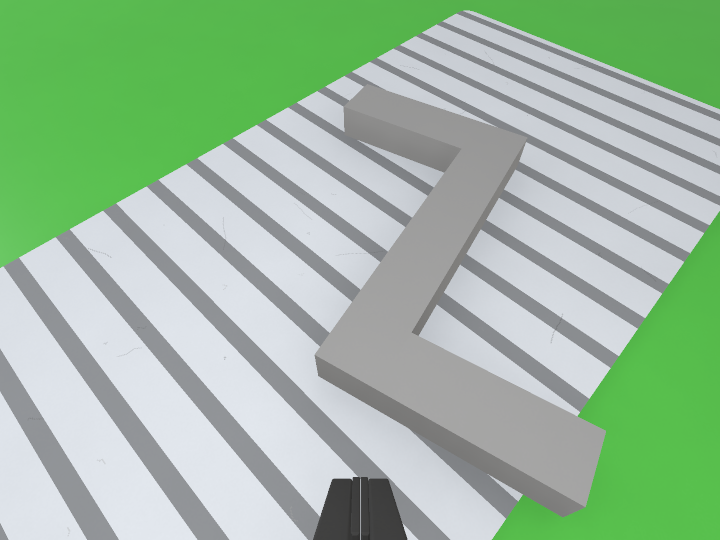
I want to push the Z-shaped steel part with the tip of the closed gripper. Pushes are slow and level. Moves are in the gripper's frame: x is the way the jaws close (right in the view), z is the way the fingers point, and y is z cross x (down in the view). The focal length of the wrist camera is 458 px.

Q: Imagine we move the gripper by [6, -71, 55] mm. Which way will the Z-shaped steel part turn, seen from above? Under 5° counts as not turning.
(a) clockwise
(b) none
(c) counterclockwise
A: a
